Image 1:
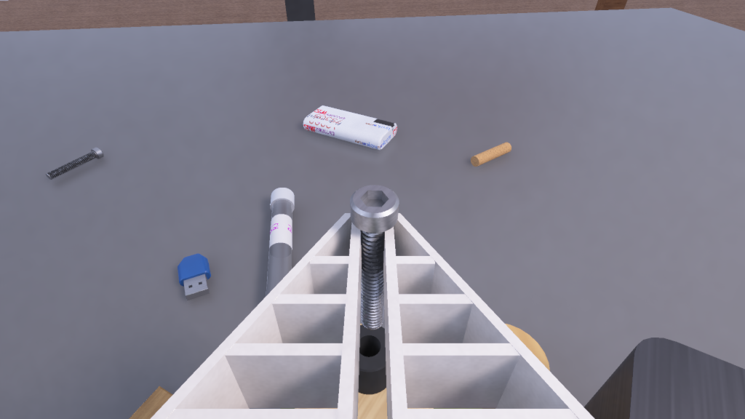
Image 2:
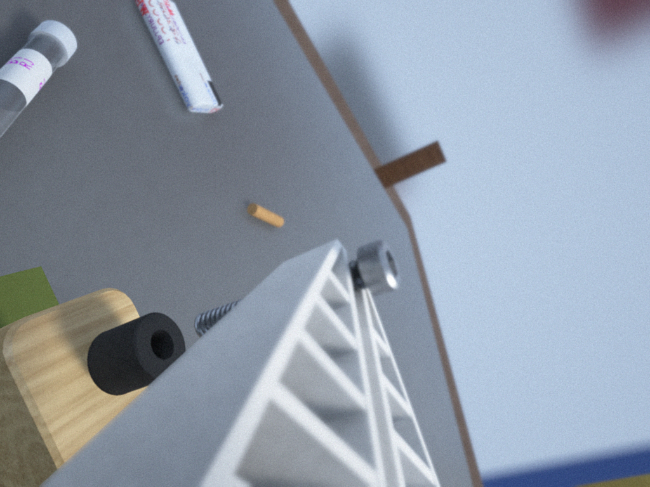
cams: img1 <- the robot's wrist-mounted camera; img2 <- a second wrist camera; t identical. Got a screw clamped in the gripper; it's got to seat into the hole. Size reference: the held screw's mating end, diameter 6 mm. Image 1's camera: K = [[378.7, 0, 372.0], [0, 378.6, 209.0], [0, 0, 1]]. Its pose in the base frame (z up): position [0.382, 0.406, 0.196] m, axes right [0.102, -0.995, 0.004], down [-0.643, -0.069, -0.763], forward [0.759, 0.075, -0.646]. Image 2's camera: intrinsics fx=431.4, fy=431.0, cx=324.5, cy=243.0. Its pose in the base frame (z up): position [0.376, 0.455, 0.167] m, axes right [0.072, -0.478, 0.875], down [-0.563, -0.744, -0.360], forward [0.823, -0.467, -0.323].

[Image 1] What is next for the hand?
Swing the screw's back end 2° to the far side, pivoting on its leading end. Shift the screw 0.9 mm left and 1.7 mm to the near side. Then slide it straight in.

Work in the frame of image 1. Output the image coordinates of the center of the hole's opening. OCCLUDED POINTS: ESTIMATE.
(369, 345)

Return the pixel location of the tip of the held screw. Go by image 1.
(372, 320)

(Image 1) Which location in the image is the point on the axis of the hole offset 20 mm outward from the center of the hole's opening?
(368, 302)

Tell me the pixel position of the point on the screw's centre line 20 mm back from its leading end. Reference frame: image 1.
(373, 272)

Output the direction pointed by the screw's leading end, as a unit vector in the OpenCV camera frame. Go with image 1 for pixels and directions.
[-0.01, 0.74, 0.68]

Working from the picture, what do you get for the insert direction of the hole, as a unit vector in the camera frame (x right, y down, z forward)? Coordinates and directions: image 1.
[0.00, 0.76, 0.65]

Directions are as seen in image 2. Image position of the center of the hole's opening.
(162, 344)

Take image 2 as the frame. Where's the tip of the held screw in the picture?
(203, 327)

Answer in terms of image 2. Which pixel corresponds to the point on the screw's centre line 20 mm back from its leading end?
(283, 299)

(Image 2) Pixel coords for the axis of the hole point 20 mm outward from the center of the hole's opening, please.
(239, 315)

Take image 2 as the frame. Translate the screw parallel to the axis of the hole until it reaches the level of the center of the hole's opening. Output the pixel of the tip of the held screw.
(167, 340)

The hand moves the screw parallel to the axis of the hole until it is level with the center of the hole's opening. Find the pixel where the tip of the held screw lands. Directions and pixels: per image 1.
(372, 340)

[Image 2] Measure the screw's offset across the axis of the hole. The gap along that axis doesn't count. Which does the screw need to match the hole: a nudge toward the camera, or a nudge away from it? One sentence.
It needs a nudge toward the camera.

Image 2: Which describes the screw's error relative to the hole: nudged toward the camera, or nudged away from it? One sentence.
It's nudged away from the camera.

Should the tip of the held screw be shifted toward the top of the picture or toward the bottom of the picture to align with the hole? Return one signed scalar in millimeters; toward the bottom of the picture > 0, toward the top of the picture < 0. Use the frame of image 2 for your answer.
0.4
